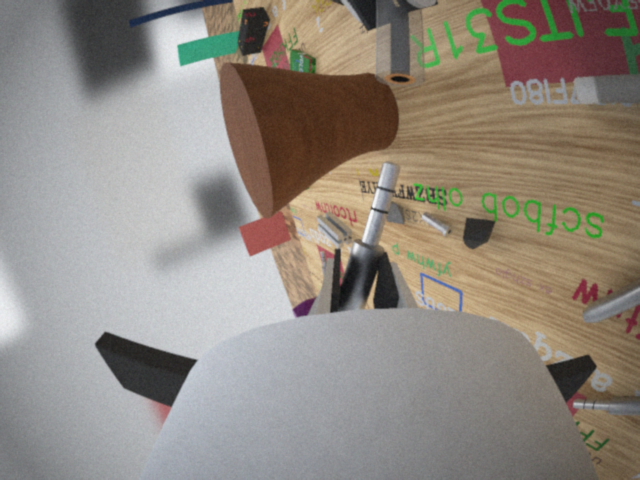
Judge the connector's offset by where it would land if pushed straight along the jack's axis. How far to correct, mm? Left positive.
-1 mm

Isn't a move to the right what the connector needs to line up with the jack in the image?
Yes

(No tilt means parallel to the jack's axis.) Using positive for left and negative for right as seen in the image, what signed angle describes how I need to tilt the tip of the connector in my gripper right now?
10.5°

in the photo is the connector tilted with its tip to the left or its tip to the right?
right
